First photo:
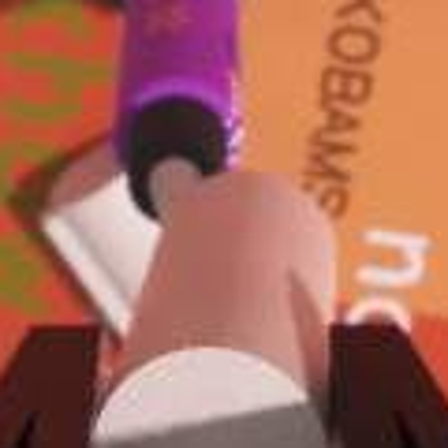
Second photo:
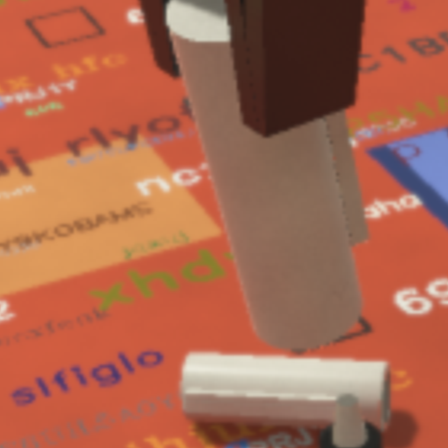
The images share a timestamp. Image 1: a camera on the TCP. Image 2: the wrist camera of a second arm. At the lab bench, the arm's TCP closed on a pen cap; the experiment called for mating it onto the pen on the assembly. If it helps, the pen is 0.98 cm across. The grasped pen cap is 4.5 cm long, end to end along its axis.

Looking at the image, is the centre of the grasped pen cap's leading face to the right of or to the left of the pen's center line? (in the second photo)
Left

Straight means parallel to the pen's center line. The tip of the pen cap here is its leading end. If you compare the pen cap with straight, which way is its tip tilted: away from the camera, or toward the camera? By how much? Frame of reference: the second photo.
Away from the camera, 8.7 degrees

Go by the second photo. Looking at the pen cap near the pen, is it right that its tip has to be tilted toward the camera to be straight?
Yes

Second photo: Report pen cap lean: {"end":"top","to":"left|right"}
{"end":"top","to":"left"}

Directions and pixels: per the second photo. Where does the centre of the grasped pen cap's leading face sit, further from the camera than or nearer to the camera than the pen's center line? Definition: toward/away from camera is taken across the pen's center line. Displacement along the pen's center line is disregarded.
Further
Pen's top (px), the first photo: (174, 213)
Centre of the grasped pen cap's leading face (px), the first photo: (246, 256)
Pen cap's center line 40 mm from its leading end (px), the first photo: (215, 432)
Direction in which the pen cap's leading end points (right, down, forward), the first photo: [0.04, -0.19, 0.98]
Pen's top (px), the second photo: (347, 400)
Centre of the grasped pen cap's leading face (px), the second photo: (307, 313)
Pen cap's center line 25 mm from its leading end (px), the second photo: (268, 153)
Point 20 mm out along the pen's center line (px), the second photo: (338, 268)
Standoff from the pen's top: 11 mm
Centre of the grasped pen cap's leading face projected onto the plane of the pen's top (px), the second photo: (313, 383)
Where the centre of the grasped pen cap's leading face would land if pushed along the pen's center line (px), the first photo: (244, 198)
